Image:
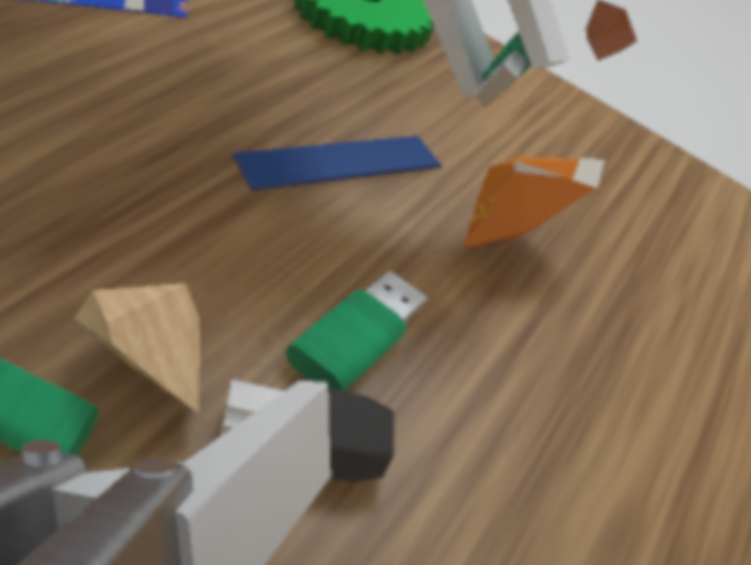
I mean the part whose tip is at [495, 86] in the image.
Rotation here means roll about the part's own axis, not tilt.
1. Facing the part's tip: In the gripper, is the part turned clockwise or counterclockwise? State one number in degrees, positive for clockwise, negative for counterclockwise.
-20

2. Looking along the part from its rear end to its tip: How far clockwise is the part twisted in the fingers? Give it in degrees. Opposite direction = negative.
20

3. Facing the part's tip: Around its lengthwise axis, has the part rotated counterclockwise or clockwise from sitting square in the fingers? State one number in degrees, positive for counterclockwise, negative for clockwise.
20
